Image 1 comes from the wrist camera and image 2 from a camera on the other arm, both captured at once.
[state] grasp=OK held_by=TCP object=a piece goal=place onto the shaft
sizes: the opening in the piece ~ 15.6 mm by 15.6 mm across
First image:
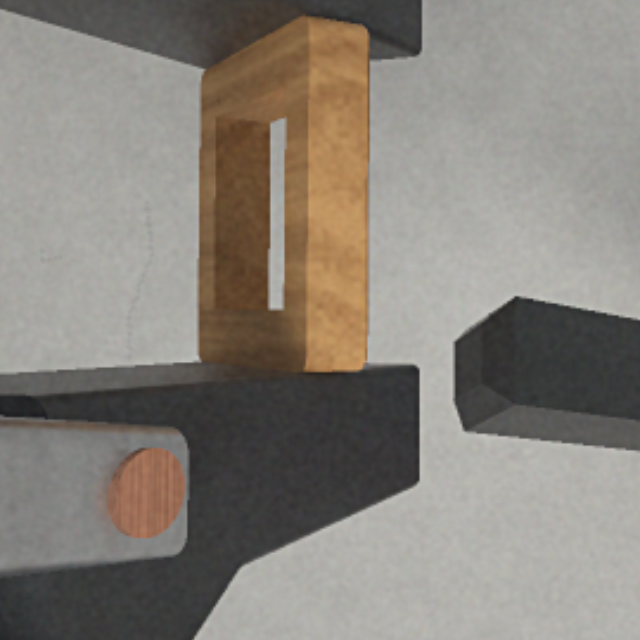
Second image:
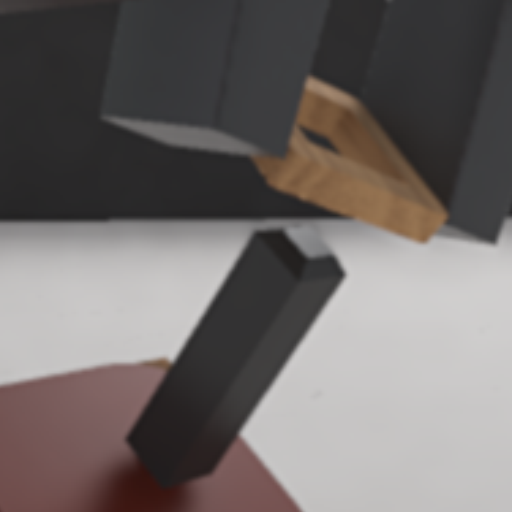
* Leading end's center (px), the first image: (305, 209)
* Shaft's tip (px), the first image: (467, 361)
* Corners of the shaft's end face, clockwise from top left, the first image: (454, 341), (482, 322), (481, 383), (453, 400)
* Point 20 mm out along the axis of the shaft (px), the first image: (213, 323)
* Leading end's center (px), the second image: (307, 154)
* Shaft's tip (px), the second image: (309, 241)
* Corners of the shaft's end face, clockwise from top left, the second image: (282, 228), (310, 225), (335, 253), (308, 257)
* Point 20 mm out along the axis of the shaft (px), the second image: (391, 115)
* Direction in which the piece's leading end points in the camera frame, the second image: [-0.61, 0.73, 0.32]
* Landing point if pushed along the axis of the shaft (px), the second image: (249, 247)
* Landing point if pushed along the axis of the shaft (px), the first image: (470, 245)
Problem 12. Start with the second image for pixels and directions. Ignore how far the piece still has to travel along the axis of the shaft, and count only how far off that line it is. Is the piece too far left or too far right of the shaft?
left
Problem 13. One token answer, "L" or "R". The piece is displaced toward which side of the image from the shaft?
L
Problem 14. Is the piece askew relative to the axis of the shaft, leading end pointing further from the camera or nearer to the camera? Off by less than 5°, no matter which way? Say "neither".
Nearer
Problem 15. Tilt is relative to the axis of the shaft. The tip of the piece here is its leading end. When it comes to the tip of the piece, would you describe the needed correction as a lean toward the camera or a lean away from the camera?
Away
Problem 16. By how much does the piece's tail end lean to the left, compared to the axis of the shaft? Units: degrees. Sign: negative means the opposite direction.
-4.0
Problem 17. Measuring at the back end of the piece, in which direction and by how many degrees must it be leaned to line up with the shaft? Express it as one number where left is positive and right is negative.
+4.0°
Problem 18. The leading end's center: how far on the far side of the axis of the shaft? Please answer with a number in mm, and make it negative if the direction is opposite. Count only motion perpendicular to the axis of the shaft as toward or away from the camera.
-9
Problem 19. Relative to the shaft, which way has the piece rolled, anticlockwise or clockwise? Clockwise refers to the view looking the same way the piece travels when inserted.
Clockwise
